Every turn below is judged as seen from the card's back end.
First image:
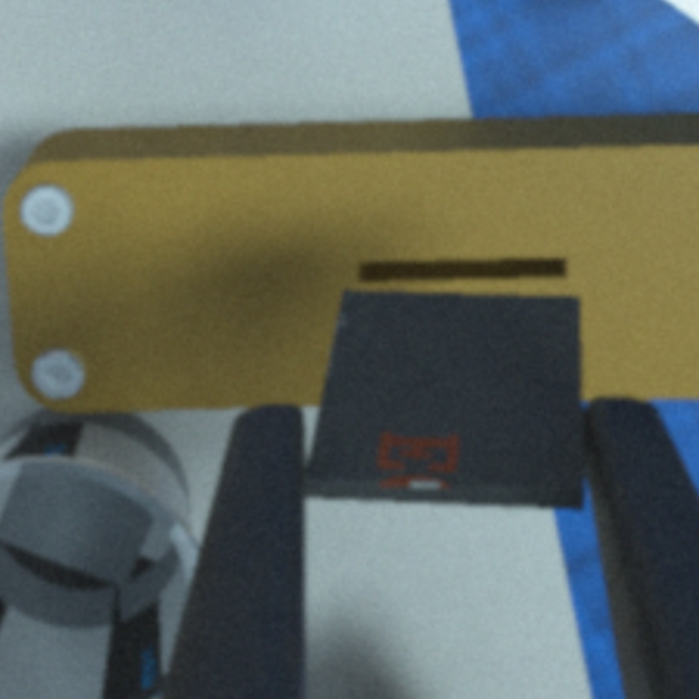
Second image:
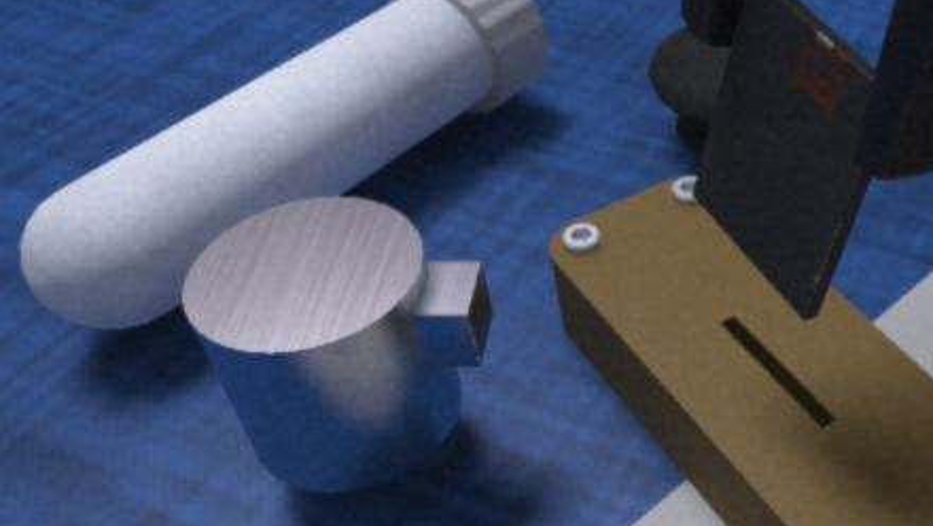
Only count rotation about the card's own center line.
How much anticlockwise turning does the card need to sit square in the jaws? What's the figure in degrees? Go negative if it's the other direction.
-1
